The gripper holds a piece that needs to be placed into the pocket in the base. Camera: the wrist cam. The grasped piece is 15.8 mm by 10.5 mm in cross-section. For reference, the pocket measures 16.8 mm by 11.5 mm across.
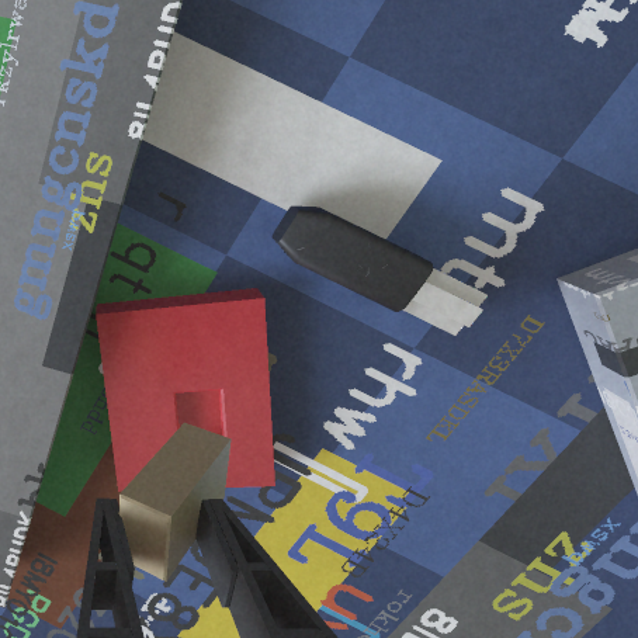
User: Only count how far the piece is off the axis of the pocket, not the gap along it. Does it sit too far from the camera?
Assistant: No.

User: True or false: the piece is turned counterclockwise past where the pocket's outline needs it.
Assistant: False

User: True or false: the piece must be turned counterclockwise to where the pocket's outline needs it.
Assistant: True

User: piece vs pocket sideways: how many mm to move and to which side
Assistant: 1.2 mm, right

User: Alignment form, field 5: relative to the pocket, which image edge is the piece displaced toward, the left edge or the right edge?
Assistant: Left edge

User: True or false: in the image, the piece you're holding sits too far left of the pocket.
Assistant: True

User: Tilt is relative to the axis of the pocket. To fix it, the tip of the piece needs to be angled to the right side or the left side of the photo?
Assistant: It needs to be angled to the left side.

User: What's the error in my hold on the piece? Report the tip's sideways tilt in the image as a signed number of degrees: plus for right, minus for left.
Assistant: 29°

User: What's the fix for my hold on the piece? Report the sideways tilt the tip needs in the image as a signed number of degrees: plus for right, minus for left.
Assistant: -29°
